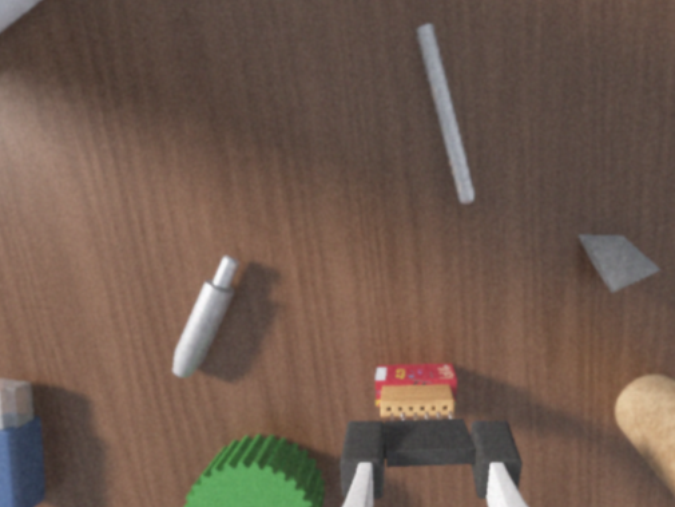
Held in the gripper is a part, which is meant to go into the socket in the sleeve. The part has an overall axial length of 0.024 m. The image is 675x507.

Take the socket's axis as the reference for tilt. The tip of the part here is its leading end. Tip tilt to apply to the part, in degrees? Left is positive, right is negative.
-4°
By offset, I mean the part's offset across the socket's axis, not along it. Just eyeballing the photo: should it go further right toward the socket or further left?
It should go further left.
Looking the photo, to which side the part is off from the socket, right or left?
Right
